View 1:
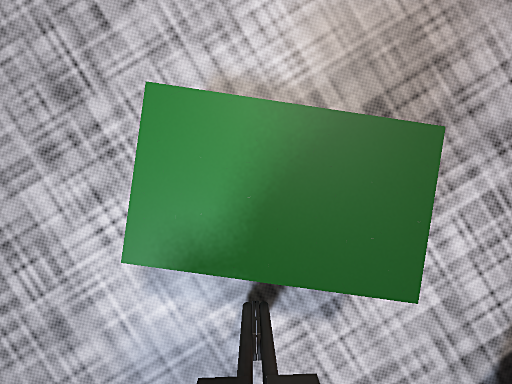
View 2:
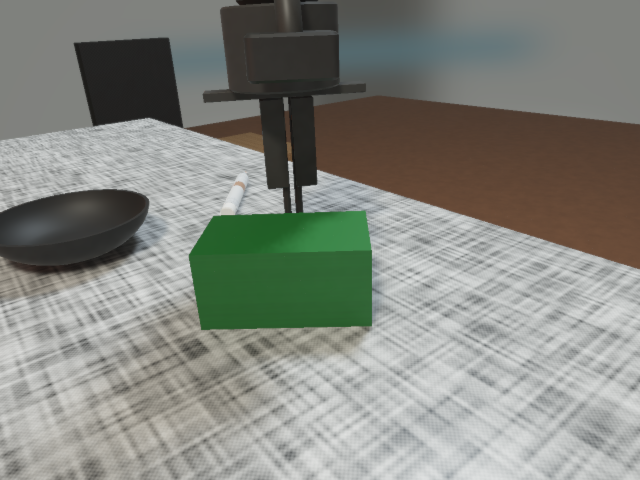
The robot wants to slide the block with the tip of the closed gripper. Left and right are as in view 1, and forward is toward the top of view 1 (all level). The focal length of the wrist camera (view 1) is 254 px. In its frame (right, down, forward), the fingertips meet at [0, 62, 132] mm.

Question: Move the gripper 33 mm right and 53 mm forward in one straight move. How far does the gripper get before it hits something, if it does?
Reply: About 25 mm

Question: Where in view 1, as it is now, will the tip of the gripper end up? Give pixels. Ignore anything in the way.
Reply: [319, 209]

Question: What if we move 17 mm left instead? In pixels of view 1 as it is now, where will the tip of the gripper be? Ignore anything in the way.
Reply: [224, 311]

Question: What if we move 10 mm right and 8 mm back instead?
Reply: [275, 326]

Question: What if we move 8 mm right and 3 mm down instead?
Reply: [270, 308]

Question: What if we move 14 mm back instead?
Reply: [255, 337]
